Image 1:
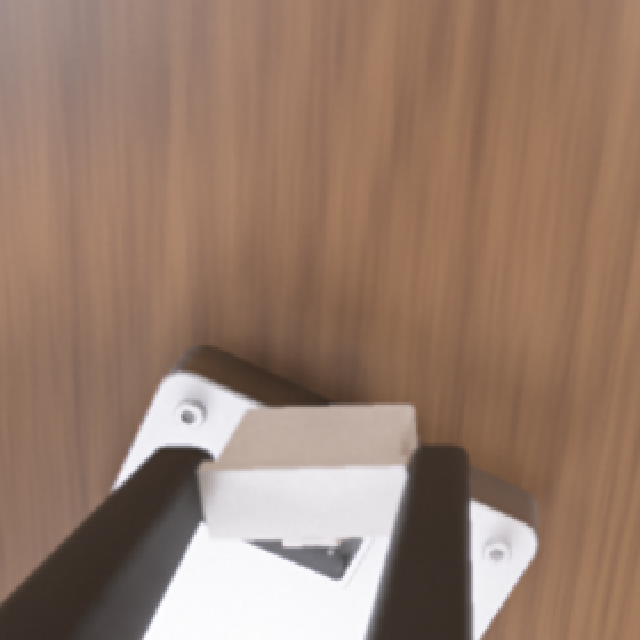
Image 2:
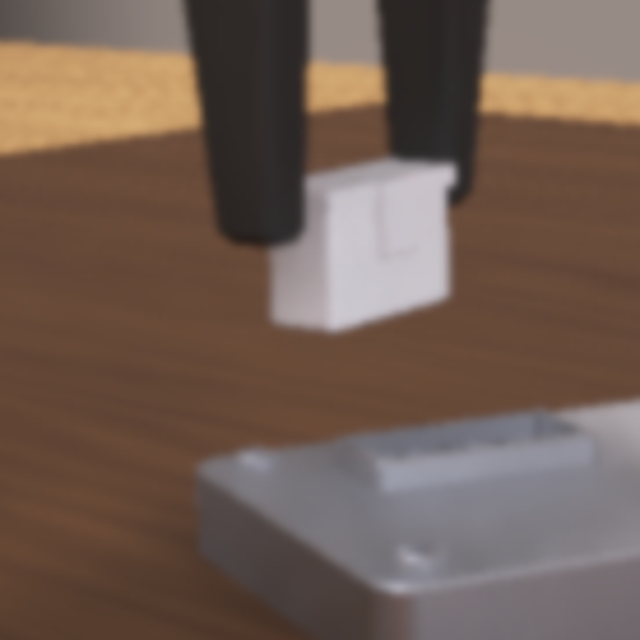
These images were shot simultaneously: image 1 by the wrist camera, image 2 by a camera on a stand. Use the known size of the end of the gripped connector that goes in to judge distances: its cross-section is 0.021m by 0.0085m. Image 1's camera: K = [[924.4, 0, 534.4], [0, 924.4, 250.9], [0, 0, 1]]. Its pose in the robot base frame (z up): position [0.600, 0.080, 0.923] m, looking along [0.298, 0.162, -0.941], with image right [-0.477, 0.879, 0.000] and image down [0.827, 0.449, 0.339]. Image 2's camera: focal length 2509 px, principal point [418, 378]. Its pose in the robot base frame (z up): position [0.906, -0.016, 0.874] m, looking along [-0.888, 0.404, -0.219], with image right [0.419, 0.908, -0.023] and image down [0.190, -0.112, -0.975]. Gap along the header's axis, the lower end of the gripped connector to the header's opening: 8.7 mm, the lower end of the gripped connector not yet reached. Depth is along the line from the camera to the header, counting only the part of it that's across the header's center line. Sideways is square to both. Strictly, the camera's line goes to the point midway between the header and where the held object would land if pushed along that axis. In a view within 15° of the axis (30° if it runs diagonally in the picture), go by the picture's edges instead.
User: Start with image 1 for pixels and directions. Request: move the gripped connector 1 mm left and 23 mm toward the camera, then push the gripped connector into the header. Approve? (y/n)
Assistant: No. That move goes the wrong way. Turn the gripped connector 30 degrees clockwise, as seen from its back end. Move the gripped connector 1 mm left and 23 mm away from the camera. Then push it straight in.

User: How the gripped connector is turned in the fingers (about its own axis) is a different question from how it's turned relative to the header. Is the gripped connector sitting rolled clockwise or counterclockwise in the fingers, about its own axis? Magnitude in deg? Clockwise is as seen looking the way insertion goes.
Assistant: Counterclockwise, 2 degrees
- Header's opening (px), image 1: [283, 530]
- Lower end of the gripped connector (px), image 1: [332, 435]
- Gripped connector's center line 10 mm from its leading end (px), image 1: [314, 481]
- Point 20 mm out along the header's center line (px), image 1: [241, 633]
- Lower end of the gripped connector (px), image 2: [362, 310]
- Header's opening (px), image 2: [465, 434]
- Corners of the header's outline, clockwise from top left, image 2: [346, 438], [540, 412], [583, 431], [384, 458]
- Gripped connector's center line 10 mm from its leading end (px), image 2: [359, 217]
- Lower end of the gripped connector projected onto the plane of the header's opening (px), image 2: [364, 390]
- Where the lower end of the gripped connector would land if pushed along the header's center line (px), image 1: [345, 400]
